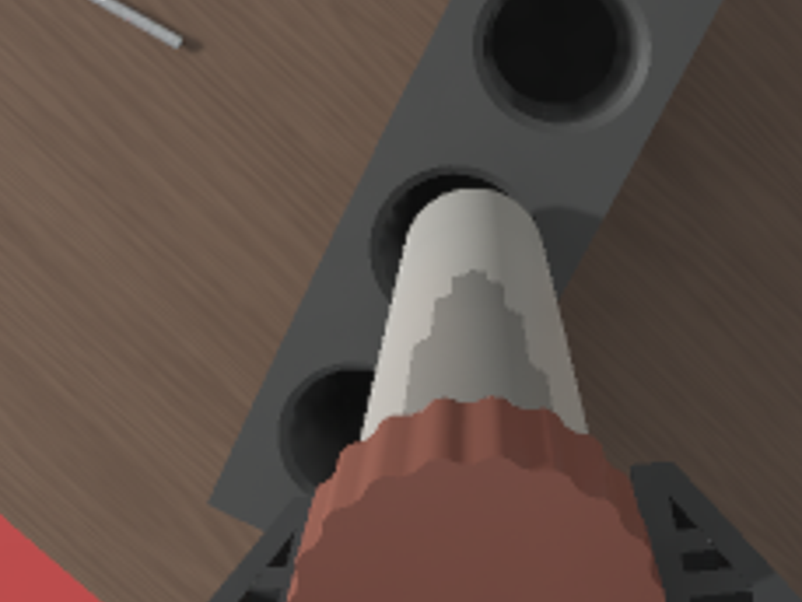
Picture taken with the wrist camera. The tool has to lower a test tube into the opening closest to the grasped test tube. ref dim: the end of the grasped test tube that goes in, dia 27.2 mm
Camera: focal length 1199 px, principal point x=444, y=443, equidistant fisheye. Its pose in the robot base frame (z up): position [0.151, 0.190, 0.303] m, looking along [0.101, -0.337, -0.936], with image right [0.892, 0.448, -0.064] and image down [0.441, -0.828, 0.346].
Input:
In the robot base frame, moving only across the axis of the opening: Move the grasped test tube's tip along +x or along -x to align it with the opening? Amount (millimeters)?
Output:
-x, 3.4 mm
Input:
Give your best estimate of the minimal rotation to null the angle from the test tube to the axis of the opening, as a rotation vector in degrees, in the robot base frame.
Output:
[-1, -3, 0]
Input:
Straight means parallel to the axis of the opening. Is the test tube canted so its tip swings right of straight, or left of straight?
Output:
Left
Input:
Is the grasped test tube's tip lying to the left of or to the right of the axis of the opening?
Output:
Right
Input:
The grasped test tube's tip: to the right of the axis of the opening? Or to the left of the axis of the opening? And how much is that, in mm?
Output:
Right, 4.1 mm
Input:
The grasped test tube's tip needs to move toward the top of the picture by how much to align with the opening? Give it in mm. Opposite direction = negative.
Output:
-0.7
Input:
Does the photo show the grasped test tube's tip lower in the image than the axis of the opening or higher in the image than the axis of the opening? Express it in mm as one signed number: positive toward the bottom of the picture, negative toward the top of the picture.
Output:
-0.7
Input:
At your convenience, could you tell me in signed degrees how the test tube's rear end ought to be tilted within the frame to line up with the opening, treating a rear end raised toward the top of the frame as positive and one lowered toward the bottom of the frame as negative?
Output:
+3°
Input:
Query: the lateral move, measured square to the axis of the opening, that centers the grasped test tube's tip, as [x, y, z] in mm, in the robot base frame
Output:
[-3.4, -2.5, 0.0]
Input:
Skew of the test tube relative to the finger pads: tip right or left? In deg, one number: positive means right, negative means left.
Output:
-2
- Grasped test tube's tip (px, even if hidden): x=473, y=255
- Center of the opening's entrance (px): x=455, y=250
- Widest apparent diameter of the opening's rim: 152 px
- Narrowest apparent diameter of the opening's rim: 148 px
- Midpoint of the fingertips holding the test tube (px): x=484, y=506
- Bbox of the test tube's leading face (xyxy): [411, 194, 535, 314]
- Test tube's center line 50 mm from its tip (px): x=474, y=331
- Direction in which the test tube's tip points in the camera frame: [0.02, -0.39, 0.92]
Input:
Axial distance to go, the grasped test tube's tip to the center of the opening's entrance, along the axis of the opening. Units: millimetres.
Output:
Can't tell exactly from nearly end-on: probably 3 to 28 mm. A look from the side would settle it.
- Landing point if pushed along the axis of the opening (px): x=475, y=247
